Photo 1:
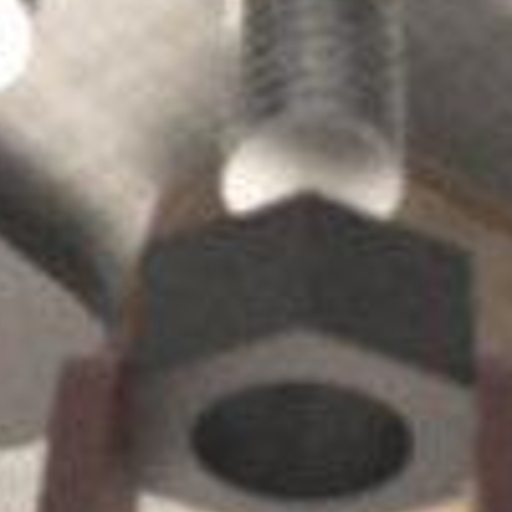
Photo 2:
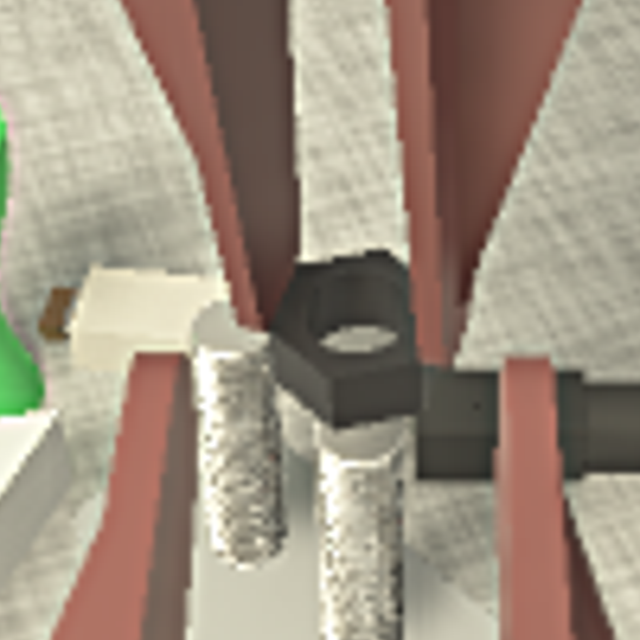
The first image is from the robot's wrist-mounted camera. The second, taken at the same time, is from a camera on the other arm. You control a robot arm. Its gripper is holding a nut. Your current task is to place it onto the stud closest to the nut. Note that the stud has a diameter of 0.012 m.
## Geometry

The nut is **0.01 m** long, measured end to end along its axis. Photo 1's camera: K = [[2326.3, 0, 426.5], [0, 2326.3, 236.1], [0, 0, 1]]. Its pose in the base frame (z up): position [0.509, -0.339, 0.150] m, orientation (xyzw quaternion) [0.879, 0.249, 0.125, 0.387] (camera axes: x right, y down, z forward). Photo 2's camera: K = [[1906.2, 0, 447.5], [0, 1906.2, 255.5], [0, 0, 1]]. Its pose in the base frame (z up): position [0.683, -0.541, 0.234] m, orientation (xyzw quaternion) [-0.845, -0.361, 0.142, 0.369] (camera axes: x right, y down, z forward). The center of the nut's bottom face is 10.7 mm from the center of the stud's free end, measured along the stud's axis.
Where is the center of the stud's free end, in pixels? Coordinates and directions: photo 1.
(313, 185)

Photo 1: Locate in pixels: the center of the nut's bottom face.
(308, 301)

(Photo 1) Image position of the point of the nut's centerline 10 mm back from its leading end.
(302, 441)

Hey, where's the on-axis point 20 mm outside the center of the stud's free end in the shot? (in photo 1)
(311, 438)

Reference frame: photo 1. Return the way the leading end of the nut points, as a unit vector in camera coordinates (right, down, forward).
[0.00, -0.78, 0.62]

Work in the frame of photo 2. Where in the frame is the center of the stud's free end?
(360, 430)

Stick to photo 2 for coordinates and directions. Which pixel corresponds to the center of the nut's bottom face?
(361, 365)

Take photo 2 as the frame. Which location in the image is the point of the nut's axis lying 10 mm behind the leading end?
(357, 312)

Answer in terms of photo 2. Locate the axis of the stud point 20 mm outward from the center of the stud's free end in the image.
(359, 321)

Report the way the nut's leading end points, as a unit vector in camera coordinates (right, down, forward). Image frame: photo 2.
[0.02, 0.69, 0.73]

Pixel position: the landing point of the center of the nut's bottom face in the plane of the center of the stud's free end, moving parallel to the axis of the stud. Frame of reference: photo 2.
(361, 422)

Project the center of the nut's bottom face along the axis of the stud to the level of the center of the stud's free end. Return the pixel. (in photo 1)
(309, 170)

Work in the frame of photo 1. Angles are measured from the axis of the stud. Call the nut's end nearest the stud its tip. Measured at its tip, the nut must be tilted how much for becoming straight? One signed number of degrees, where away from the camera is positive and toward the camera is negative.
+4°

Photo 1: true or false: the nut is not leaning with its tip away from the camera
true

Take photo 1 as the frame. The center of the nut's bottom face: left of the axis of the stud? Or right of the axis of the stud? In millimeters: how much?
0.3 mm left

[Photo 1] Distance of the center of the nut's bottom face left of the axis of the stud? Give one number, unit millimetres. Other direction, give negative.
0.3

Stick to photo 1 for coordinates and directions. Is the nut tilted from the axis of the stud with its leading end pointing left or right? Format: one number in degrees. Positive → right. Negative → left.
1

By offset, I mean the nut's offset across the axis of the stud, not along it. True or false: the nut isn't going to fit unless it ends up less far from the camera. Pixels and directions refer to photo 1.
False

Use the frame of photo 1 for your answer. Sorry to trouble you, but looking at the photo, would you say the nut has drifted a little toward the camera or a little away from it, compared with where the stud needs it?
toward
